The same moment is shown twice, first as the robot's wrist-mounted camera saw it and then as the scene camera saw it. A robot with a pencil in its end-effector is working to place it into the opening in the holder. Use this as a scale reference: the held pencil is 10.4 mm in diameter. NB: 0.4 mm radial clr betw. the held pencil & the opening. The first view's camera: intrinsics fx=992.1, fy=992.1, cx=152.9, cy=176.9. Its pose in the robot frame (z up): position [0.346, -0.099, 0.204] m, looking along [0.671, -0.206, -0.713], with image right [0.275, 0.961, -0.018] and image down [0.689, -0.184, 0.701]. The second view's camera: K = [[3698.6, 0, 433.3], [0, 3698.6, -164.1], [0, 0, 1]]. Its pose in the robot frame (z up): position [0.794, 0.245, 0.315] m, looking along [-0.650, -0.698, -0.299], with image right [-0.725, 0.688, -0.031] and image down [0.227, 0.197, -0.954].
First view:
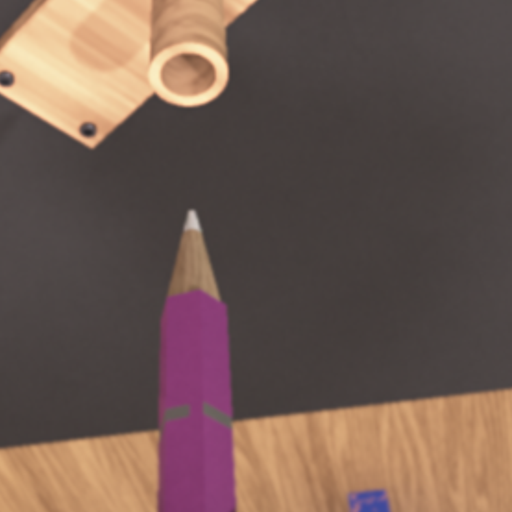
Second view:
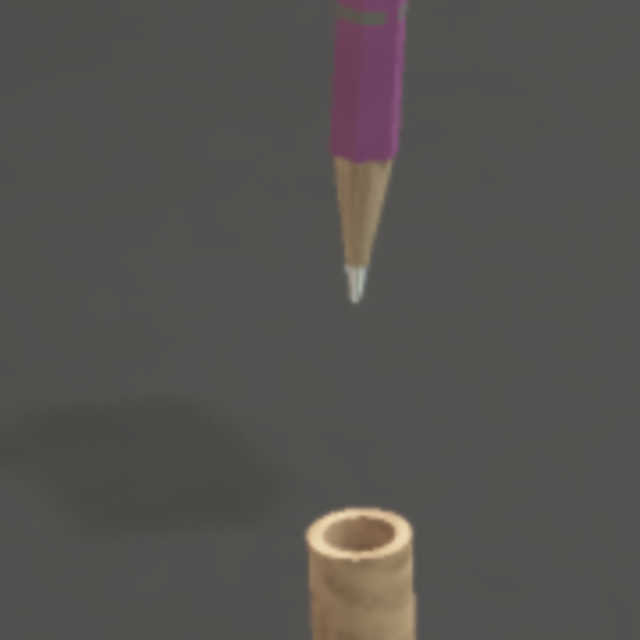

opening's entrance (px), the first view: [188, 75]
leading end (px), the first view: [191, 212]
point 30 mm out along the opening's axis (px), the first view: [189, 182]
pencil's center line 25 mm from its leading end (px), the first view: [193, 321]
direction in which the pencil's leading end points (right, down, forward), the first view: [0.02, -0.63, 0.78]
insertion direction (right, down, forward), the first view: [0.02, -0.70, 0.71]
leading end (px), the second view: [355, 301]
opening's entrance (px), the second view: [359, 534]
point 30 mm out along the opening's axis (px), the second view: [351, 351]
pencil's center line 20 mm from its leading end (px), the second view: [362, 172]
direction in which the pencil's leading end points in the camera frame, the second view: [-0.06, 0.97, 0.25]
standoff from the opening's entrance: 38.0 mm
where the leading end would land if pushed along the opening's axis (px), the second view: [364, 533]
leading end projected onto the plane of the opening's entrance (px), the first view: [190, 72]
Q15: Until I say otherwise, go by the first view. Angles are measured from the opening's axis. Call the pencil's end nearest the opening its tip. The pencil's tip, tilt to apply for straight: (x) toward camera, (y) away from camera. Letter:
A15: x
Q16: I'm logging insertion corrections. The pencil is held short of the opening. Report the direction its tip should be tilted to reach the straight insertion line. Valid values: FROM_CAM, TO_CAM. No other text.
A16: TO_CAM
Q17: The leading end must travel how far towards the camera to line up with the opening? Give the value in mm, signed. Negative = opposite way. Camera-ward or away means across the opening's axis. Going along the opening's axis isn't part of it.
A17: -0.7
